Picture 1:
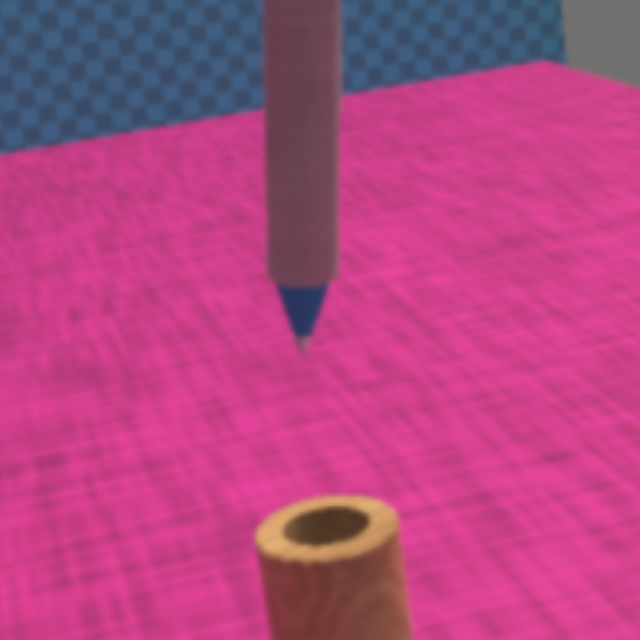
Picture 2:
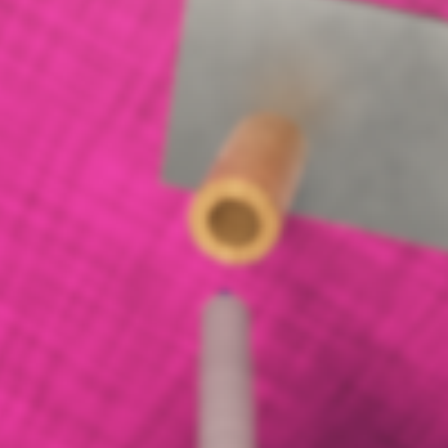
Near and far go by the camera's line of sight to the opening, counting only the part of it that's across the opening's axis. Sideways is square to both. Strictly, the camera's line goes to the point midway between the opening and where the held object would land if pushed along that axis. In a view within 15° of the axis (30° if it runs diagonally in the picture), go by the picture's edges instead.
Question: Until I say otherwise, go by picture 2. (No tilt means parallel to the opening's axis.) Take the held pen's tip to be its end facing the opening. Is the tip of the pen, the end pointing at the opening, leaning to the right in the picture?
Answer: No

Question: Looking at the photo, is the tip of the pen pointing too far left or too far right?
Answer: It's pointing too far left.

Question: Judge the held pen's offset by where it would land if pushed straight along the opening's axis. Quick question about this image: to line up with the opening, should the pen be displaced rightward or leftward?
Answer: It should be displaced leftward.

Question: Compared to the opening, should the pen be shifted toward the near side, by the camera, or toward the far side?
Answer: Toward the near side, 1.2 mm.

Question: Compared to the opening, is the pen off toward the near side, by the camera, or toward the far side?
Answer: Toward the far side, 1.2 mm.
